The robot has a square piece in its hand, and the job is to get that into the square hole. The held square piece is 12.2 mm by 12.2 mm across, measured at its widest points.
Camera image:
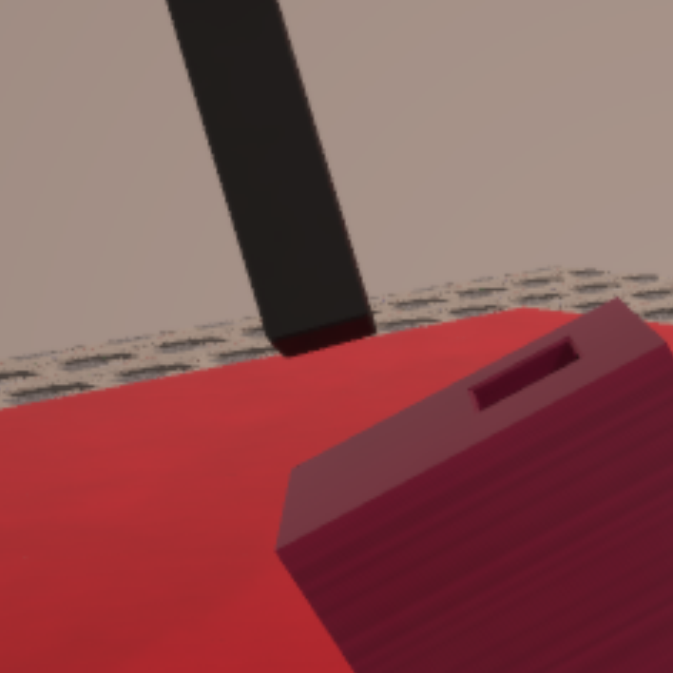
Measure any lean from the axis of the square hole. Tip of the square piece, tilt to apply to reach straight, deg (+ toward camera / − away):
-20.9°
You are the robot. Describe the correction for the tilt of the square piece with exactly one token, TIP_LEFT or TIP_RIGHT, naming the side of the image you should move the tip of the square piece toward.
TIP_RIGHT
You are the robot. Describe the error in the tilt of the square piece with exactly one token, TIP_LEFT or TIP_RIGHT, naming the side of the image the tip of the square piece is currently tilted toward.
TIP_LEFT
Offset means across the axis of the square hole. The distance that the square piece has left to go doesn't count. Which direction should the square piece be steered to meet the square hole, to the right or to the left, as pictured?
It should be steered to the right.
